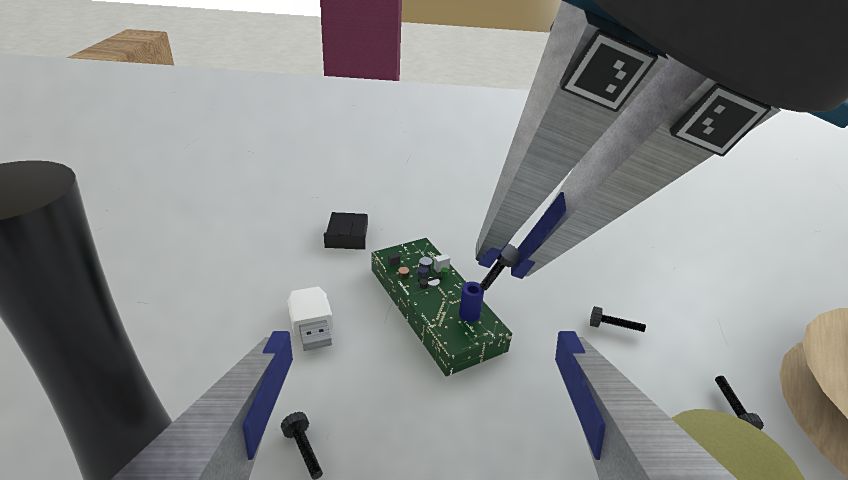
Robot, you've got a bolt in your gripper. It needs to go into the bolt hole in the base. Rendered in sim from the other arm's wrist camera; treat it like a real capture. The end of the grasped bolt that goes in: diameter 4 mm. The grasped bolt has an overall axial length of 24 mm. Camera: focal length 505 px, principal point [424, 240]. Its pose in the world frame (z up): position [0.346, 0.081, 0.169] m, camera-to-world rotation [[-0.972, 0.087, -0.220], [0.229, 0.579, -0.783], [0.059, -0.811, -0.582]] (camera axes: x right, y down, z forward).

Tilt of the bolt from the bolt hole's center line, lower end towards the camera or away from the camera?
away
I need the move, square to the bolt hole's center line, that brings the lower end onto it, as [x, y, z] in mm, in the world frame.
[4.1, -1.1, 0.0]
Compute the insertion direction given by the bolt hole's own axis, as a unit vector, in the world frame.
[0.00, 0.00, -1.00]
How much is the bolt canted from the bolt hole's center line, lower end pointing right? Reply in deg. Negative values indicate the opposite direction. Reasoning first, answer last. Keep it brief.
Lower end at [483, 286]
20 mm back along its center line: [505, 258]
If it were straight, that would be at [490, 249]
The difference has a component of 16.5 px right
At about 2.52 px/mm, that's 16.5 / 2.52 = 6.5 mm
Its tail end leans asin(6.5 / 20) = 19° that way, so its lower end points left
So: -19
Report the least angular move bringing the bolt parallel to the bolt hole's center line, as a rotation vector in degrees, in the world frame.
[15, 14, 0]
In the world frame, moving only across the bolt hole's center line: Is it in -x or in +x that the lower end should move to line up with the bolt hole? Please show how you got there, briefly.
Move right ≈ -4.2 mm, along [-0.91, 0.41, 0.00]
Move away from the camera ≈ -0.7 mm, along [-0.41, -0.91, 0.00]
x: -4.2 × -0.91 + -0.7 × -0.41 = 4.1 mm
So: +x
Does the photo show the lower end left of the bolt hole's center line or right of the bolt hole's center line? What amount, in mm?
4.2 mm right
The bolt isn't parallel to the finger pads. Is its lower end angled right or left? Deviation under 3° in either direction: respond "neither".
neither
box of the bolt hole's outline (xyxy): [467, 284, 479, 292]
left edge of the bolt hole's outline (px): [467, 287]
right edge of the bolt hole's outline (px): [479, 289]
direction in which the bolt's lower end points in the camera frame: [-0.35, 0.63, 0.69]
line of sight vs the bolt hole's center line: 50°
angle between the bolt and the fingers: 0°
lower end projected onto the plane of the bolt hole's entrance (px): [483, 289]
